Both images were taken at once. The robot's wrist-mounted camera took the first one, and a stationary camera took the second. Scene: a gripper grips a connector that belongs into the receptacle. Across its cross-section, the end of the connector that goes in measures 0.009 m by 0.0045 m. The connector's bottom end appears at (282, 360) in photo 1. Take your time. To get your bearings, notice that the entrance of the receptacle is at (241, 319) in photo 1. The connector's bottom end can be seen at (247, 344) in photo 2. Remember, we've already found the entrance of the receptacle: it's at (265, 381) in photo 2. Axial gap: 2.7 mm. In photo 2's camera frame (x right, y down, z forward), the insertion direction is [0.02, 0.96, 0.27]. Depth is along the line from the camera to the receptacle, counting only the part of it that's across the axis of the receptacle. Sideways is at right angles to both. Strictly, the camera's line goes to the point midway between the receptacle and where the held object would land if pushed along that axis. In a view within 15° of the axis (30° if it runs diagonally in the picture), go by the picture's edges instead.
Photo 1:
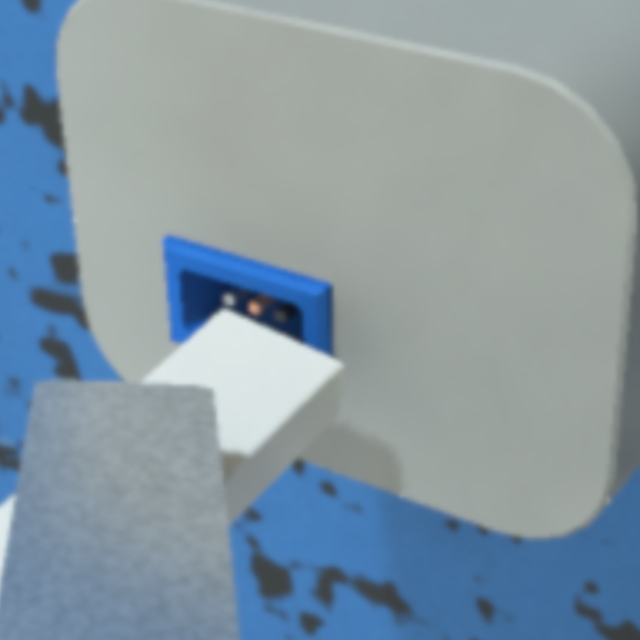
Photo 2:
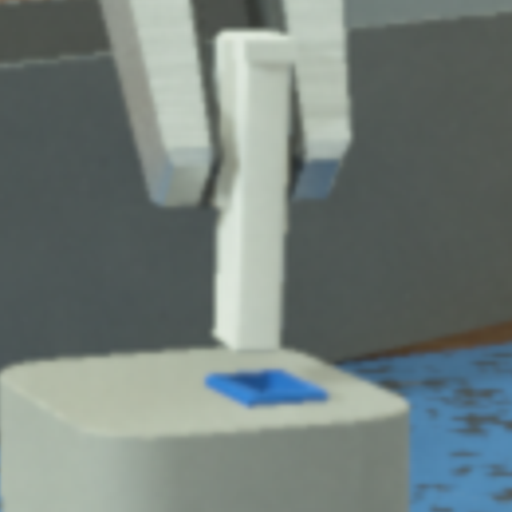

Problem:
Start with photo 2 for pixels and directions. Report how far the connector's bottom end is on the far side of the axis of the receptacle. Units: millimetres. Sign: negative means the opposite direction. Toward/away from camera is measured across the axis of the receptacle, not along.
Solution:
5
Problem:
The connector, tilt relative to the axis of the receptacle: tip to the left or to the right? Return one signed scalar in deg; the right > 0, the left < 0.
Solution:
-2.6
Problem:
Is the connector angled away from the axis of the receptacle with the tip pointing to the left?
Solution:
Yes
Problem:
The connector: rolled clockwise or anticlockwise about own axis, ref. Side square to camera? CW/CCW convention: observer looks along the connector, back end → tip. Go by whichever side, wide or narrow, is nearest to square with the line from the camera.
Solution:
Anticlockwise
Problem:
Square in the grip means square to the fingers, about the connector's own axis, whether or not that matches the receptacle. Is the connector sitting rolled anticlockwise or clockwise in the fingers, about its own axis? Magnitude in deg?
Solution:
0.0°
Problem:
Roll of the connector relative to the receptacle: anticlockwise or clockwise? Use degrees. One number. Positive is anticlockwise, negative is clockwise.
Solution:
-7.8
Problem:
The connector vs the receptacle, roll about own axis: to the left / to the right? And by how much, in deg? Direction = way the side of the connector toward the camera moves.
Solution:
7.8° left
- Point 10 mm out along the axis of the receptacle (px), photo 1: (148, 396)
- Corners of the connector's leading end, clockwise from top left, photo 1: (223, 305), (347, 361), (341, 416), (221, 359)
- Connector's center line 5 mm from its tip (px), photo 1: (236, 403)
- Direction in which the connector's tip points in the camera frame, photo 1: [0.62, -0.55, 0.57]
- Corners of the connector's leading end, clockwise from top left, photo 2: (214, 337), (259, 337), (280, 352), (233, 352)
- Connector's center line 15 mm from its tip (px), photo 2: (253, 185)
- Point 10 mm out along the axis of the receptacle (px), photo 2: (265, 274)
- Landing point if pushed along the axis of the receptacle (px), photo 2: (247, 373)
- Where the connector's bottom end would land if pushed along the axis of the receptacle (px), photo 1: (306, 339)
